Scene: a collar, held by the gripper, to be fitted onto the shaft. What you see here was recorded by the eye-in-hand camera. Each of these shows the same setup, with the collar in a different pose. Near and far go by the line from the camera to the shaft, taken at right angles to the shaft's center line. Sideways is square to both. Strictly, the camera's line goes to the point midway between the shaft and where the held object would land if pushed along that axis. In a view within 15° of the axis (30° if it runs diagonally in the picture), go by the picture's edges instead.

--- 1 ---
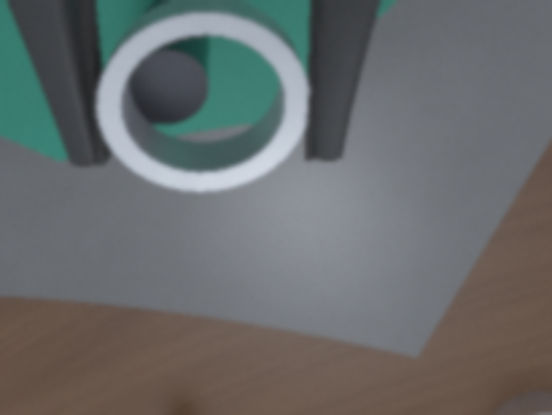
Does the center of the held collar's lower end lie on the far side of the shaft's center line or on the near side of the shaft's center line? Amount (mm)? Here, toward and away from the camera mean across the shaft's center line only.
2 mm to the near side
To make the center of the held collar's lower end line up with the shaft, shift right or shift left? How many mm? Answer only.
6 mm left
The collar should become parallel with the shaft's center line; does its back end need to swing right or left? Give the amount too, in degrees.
0°
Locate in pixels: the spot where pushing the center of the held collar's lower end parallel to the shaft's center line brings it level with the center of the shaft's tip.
(203, 78)
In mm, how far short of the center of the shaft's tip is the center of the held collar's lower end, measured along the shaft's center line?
1 mm

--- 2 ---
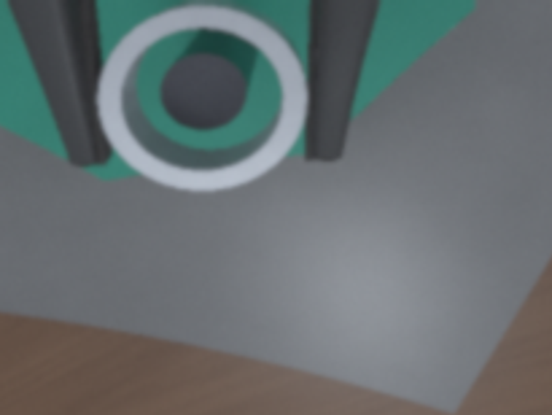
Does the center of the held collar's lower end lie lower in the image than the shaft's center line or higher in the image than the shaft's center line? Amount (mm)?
2 mm higher
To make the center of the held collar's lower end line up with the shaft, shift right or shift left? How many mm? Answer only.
1 mm left
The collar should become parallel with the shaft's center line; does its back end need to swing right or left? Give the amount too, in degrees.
0°
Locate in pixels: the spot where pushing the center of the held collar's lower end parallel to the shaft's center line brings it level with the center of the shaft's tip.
(210, 83)
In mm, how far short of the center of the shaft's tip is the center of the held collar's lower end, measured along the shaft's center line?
Unclear from nearly end-on: probably 0 to 4 mm. A side view would help.

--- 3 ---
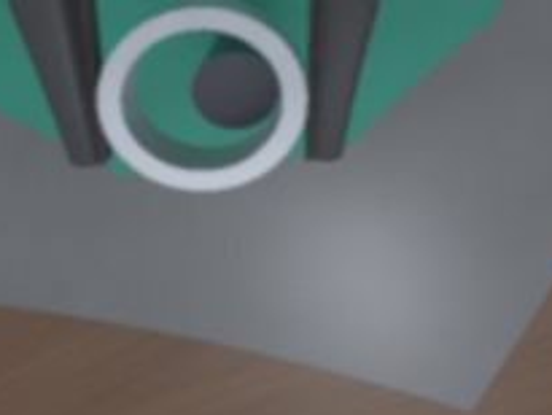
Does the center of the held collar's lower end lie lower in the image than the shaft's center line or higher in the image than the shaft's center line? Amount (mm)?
2 mm higher
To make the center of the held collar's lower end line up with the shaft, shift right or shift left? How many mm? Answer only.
4 mm right
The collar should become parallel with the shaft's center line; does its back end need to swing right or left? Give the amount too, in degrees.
0°
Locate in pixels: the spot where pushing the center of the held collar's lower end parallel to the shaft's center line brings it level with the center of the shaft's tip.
(210, 82)
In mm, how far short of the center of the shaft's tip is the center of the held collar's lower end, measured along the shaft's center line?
Unclear from nearly end-on: probably 0 to 4 mm. A side view would help.

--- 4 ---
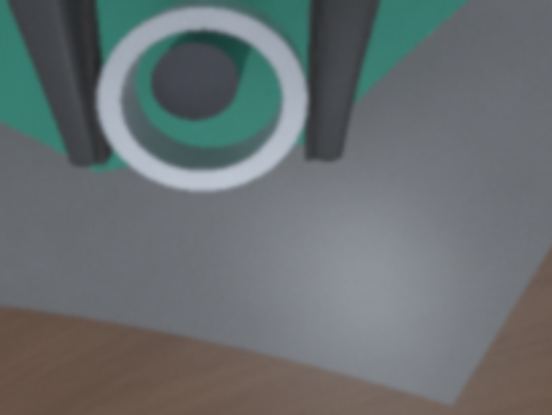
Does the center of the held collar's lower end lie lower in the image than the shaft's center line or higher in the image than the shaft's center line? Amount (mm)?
0 mm
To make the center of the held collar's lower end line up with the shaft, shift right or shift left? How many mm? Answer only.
2 mm left
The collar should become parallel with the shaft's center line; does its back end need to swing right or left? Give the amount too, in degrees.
0°
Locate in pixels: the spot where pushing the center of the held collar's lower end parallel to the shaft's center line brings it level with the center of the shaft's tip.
(209, 82)
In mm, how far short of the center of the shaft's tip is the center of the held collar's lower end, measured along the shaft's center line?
Unclear from nearly end-on: probably 0 to 4 mm. A side view would help.

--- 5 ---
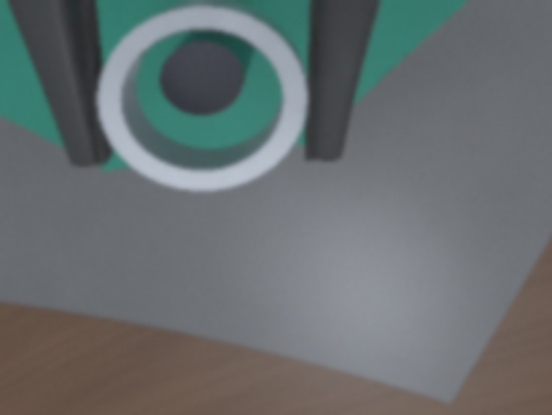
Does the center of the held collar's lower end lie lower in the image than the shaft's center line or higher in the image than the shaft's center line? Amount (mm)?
0 mm
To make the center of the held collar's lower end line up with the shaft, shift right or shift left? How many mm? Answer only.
2 mm left
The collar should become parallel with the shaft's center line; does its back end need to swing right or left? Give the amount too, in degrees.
0°
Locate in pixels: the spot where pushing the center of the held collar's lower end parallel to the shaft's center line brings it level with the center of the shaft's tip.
(213, 77)
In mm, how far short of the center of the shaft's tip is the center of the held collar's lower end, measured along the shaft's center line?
Unclear from nearly end-on: probably 0 to 9 mm. A side view would help.

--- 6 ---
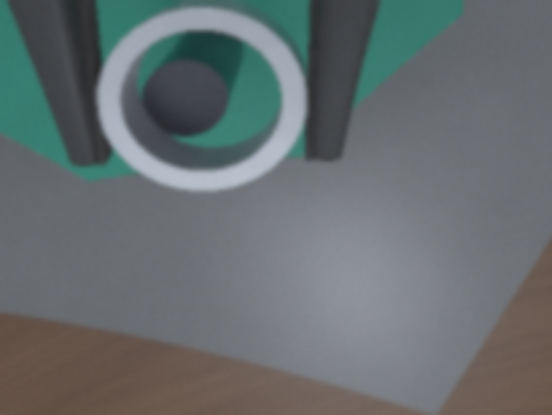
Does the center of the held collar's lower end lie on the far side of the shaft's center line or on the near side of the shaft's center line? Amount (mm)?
4 mm to the near side
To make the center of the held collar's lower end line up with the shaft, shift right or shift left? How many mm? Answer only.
2 mm left
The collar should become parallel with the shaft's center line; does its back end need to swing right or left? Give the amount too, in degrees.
1° right
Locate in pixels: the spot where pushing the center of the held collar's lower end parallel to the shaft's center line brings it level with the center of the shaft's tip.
(211, 82)
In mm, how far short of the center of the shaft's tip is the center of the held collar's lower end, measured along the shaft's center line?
0 mm

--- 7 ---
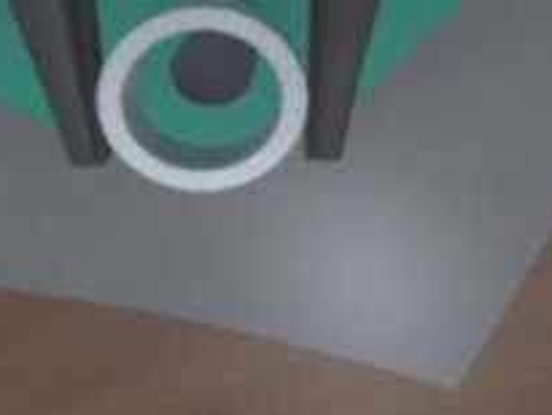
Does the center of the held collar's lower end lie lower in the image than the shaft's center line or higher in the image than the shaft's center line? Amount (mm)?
1 mm lower
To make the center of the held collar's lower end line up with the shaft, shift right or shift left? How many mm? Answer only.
0 mm
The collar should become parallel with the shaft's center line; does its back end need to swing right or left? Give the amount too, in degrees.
0°
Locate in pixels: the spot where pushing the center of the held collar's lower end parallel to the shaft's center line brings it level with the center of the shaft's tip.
(214, 73)
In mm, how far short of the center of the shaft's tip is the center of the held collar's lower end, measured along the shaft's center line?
Unclear from nearly end-on: probably 0 to 11 mm. A side view would help.

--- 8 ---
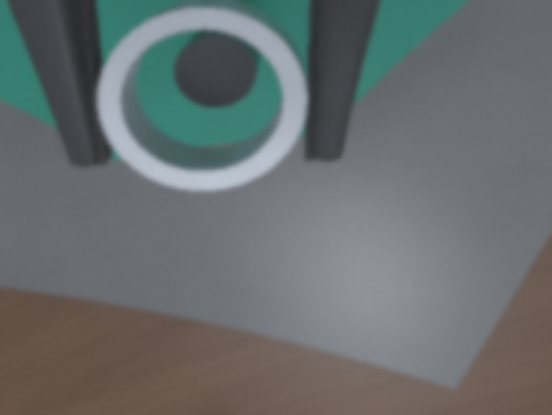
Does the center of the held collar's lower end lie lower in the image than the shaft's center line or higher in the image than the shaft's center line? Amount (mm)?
0 mm
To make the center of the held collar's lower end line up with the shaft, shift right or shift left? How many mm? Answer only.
0 mm
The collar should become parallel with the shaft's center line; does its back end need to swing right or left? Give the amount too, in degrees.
0°
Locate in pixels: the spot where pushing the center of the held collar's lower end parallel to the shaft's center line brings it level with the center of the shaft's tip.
(214, 72)
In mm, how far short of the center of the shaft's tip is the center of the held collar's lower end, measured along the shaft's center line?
Unclear from nearly end-on: probably 0 to 12 mm. A side view would help.
